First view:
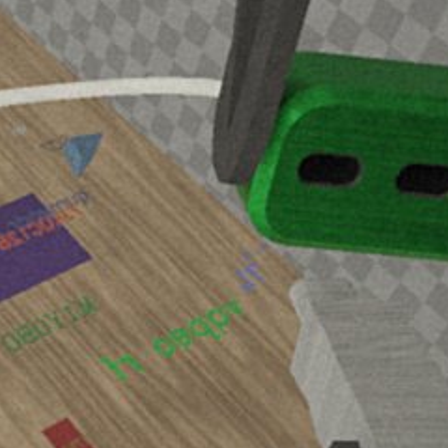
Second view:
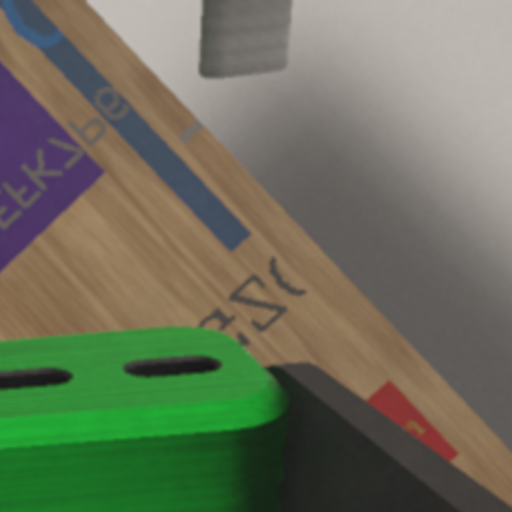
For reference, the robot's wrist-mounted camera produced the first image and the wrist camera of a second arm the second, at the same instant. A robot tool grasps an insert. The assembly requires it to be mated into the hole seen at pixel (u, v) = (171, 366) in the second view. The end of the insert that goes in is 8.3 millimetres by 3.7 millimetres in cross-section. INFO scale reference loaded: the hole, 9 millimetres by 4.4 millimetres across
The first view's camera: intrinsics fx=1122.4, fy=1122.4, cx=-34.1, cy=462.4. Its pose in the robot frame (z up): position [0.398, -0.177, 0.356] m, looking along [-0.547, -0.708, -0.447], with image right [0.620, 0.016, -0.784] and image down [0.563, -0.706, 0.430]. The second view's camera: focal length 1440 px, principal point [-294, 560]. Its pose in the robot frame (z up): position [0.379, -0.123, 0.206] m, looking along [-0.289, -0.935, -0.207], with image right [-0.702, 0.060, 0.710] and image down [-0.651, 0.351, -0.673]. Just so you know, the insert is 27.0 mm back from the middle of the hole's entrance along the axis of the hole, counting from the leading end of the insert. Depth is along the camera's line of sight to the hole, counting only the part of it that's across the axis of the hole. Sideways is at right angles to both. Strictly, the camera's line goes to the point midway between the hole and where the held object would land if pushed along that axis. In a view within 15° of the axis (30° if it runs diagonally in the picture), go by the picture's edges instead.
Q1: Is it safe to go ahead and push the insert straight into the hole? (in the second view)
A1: No. Twist the insert 4.6° clockwise, as seen from its back end. Shift the insert 4.6 mm left and 7.2 mm to the near side. Then slide it straight in.
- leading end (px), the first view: [320, 289]
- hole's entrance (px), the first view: [330, 170]
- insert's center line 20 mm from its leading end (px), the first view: [363, 376]
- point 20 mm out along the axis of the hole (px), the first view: [368, 231]
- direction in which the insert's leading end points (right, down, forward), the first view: [-0.01, -0.63, 0.78]
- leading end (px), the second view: [242, 72]
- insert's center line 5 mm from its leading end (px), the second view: [246, 17]
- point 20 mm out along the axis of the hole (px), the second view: [184, 166]
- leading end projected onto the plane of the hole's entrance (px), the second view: [221, 341]
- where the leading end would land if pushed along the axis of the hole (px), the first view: [276, 201]
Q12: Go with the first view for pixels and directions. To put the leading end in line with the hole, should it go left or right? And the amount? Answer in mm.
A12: 8.6 mm right
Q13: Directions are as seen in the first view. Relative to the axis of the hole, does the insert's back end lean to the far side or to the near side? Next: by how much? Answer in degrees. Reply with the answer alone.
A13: 1.3° to the far side
